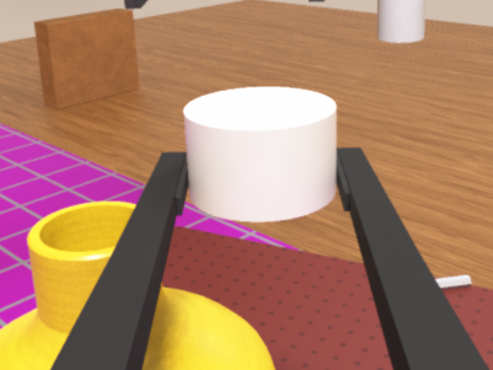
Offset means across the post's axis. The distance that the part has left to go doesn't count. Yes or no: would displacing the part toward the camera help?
Yes

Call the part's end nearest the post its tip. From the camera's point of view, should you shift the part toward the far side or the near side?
The near side

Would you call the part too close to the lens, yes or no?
No

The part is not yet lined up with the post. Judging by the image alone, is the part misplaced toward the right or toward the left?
Toward the right

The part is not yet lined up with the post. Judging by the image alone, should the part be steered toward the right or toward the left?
Toward the left

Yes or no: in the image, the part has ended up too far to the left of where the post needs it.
No
